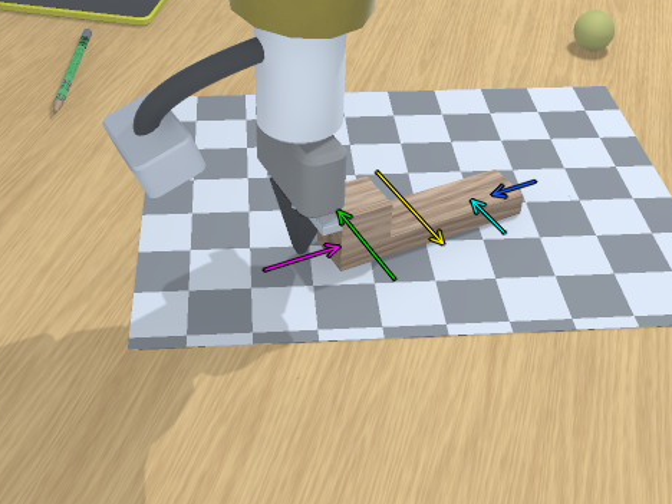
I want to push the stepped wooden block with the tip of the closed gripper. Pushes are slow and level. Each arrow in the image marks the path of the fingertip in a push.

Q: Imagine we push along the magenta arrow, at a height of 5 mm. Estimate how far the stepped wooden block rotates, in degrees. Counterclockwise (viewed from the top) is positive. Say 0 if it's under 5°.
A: 0
